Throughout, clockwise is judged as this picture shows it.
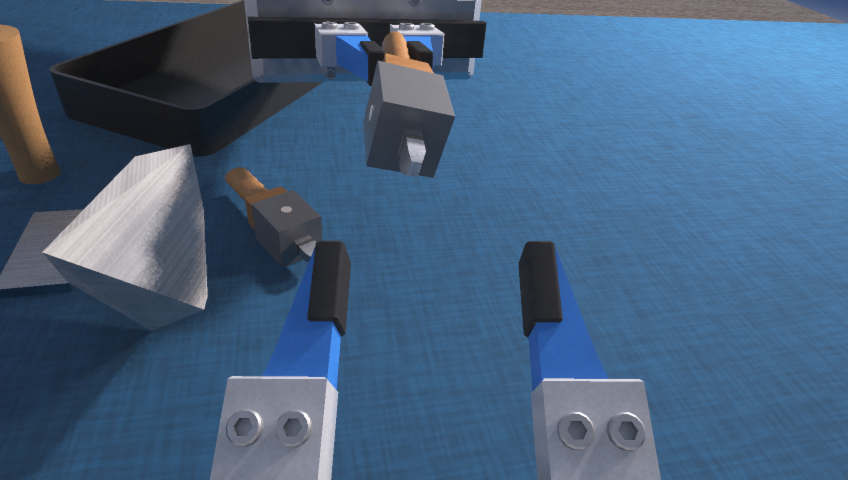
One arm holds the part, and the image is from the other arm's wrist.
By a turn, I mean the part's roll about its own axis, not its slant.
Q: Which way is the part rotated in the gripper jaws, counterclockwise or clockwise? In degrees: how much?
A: 10° clockwise

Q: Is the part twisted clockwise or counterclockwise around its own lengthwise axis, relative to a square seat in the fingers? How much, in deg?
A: 10° clockwise
